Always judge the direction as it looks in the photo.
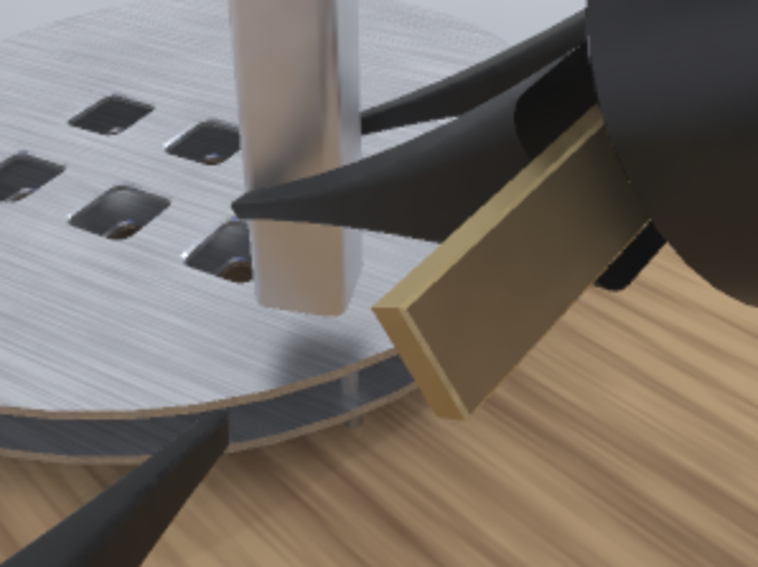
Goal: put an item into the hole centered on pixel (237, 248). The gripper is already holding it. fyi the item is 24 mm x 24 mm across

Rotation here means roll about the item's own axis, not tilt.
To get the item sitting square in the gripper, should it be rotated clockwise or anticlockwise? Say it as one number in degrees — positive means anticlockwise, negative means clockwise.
-30
